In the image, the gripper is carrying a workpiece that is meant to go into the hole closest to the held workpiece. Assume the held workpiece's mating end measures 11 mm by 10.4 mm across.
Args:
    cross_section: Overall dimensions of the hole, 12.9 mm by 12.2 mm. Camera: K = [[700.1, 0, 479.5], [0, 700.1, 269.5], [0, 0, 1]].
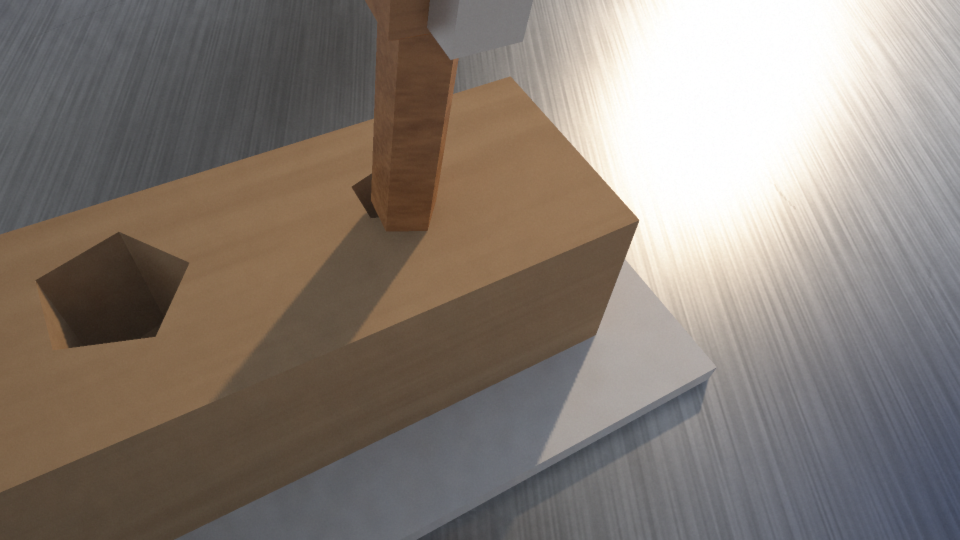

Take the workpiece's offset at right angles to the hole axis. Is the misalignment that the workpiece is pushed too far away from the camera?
No

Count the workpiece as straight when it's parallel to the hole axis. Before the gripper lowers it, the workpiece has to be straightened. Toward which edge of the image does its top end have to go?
Left

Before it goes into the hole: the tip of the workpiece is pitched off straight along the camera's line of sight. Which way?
Away from the lens

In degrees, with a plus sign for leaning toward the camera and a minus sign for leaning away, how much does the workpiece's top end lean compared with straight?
+4°

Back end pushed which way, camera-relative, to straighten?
Away from the camera.

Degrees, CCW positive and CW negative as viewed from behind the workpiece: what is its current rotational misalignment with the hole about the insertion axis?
-4°

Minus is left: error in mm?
2.3 mm

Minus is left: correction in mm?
-2.3 mm

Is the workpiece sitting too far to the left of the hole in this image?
No
